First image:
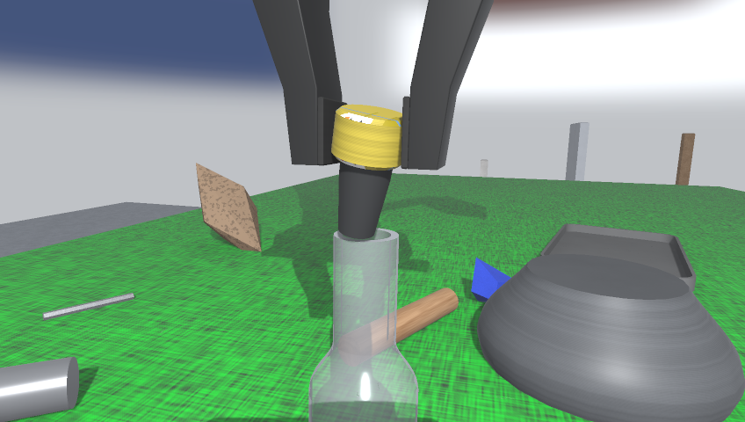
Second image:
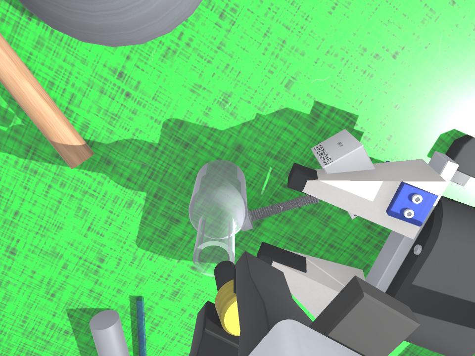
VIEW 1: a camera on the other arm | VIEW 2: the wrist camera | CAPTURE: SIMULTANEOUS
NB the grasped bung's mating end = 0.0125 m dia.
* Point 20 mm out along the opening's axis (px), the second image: (211, 289)
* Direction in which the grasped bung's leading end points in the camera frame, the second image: [-0.27, -0.30, 0.92]
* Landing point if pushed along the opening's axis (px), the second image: (225, 267)
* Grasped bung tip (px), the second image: (225, 270)
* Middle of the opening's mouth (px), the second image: (213, 259)
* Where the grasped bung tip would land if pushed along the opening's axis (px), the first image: (356, 239)

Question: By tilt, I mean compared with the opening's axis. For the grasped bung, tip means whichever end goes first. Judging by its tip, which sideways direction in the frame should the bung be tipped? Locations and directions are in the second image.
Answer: Right

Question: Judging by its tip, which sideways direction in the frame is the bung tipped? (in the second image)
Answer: Left
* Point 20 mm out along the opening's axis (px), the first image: (367, 159)

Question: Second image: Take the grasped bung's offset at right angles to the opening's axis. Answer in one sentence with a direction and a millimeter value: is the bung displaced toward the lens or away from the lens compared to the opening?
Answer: It is displaced 4 mm away from the lens.

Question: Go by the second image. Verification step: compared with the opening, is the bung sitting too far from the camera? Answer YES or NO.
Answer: YES
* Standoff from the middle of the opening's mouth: 2 mm
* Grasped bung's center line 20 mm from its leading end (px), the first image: (368, 155)
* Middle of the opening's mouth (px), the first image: (366, 234)
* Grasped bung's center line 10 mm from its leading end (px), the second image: (231, 283)
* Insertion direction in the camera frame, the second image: [-0.01, -0.36, 0.93]

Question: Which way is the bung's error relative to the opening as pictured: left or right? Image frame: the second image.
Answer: Right

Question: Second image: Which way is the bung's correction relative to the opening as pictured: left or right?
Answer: Left
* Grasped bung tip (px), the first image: (356, 230)

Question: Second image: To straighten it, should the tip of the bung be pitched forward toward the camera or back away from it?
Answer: The tip should be pitched forward toward the camera.

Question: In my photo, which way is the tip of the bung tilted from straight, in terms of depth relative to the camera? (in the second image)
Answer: Away from the camera

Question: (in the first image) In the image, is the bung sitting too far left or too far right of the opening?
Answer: Left

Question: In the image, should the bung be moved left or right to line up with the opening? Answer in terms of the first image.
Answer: Right
